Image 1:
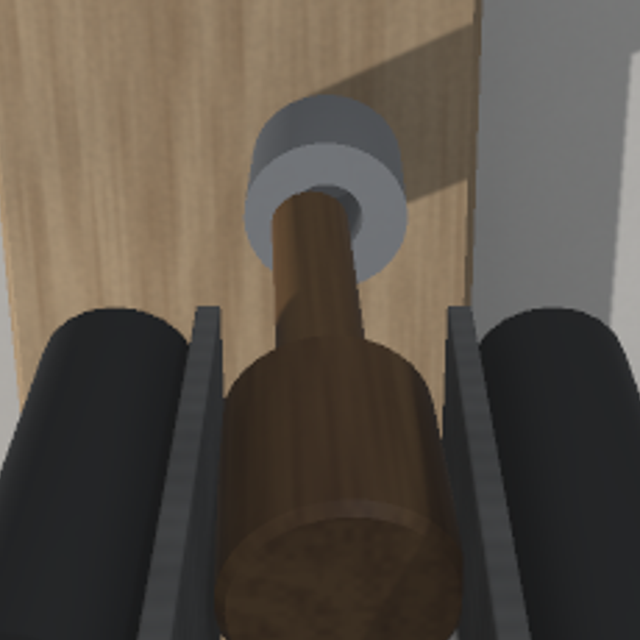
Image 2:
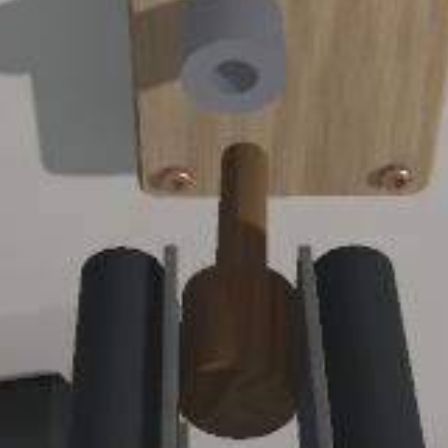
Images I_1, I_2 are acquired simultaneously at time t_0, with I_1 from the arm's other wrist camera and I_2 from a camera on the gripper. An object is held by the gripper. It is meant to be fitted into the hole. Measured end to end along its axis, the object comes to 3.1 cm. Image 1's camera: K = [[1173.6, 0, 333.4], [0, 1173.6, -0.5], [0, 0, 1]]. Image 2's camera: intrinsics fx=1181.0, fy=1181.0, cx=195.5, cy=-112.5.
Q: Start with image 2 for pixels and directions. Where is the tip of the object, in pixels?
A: (245, 158)
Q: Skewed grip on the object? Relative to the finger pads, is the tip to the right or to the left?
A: Right
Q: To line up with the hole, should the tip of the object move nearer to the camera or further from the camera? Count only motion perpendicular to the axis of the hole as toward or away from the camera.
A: Nearer
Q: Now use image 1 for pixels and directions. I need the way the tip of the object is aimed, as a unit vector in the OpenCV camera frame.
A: [-0.07, -0.38, 0.92]
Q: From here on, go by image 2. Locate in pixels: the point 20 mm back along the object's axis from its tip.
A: (239, 303)
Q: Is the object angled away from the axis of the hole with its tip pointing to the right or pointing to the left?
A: Right
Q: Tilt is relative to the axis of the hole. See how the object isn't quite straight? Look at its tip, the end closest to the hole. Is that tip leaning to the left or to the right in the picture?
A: Right
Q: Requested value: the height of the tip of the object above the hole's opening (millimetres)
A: 8.8
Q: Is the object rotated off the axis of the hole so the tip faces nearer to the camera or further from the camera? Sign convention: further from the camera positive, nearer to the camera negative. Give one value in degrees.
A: +5
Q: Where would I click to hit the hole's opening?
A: (234, 77)
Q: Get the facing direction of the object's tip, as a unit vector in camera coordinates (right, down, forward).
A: [0.06, -0.54, 0.84]
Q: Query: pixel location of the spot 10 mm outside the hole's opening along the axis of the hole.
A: (237, 142)
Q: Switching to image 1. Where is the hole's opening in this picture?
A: (325, 218)
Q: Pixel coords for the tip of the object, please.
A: (310, 224)
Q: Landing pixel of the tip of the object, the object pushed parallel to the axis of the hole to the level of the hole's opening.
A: (312, 168)
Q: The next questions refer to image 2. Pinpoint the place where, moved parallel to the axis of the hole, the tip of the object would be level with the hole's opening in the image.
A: (242, 102)
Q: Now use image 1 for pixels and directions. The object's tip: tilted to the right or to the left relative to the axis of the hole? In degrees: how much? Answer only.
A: 4° left
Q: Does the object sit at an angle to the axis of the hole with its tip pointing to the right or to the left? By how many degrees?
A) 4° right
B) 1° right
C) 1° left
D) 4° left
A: D
